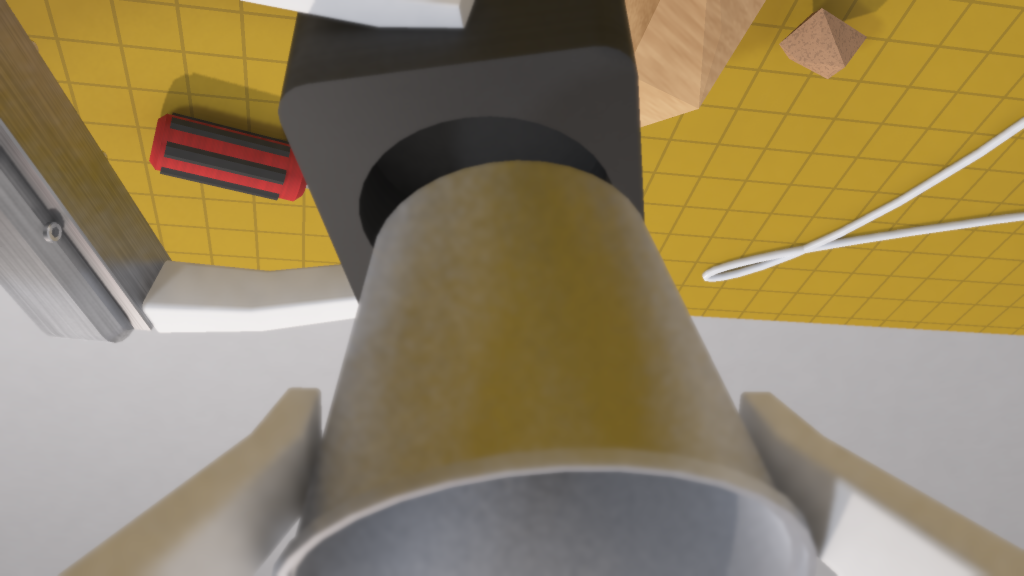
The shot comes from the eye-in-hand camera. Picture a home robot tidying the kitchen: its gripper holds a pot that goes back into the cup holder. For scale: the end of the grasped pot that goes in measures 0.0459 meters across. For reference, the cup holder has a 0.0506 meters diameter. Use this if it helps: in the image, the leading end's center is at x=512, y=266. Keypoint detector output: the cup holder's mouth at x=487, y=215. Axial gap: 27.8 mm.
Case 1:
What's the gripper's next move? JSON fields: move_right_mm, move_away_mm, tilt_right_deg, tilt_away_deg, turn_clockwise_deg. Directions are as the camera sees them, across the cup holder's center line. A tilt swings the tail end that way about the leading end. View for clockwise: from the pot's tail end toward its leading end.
{"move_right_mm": -4.1, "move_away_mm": 16.5, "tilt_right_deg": -2, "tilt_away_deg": 2, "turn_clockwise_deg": 0}
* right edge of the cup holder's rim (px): x=615, y=212
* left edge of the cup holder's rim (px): x=360, y=218
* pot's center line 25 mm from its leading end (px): x=523, y=390
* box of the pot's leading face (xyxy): [373, 161, 648, 351]
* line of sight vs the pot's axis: 47°
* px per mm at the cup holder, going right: 5.1
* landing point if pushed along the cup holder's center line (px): x=507, y=152
